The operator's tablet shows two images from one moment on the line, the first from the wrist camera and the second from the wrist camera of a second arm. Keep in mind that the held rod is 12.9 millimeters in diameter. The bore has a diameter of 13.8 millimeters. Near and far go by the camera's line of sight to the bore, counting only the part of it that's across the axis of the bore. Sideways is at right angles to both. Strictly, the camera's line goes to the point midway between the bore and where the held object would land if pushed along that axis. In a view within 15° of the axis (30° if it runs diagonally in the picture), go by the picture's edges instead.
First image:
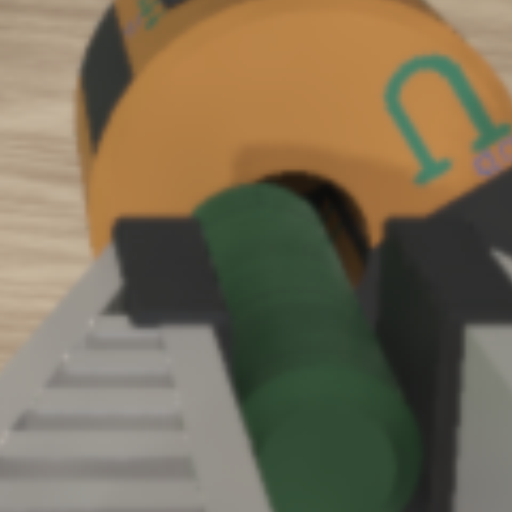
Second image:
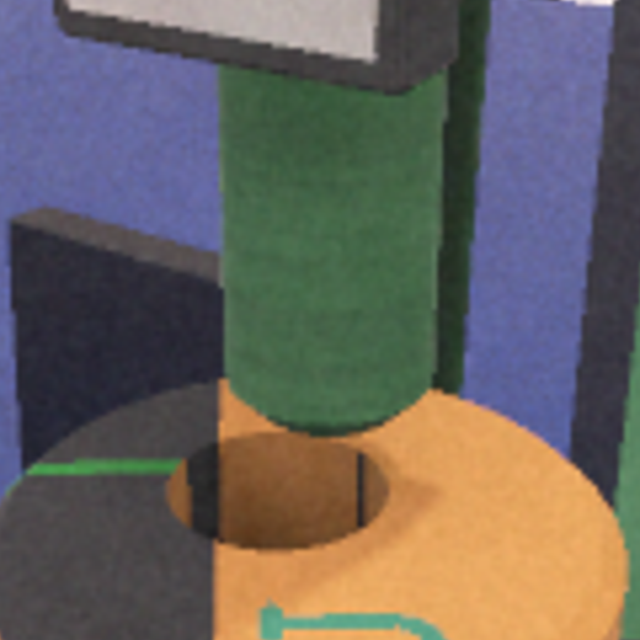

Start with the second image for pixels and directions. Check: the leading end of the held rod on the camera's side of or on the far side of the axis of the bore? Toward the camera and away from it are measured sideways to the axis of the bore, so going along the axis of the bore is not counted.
Far side
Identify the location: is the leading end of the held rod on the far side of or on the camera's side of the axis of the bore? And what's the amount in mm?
3 mm to the far side
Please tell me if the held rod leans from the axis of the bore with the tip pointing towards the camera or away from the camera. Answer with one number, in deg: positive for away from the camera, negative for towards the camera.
-0.4
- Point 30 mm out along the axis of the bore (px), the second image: [273, 10]
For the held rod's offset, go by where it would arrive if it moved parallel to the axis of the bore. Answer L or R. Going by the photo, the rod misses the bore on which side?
R
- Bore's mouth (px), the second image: [278, 487]
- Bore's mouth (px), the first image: [291, 247]
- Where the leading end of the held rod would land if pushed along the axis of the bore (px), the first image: [242, 233]
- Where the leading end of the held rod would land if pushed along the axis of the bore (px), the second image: [328, 462]
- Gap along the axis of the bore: 4 mm
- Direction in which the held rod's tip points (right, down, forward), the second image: [0.00, 0.88, 0.47]
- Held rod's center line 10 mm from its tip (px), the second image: [329, 254]
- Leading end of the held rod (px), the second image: [328, 401]
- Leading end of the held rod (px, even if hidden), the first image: [248, 249]
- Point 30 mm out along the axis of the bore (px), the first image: [347, 374]
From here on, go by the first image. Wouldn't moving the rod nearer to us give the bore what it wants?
No
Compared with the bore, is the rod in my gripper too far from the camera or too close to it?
It's too close to the camera.
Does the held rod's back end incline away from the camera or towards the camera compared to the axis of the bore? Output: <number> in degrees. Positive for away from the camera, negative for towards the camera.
0.1
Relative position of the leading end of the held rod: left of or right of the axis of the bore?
Left
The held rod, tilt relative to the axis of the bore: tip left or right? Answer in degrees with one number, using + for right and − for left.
0.4
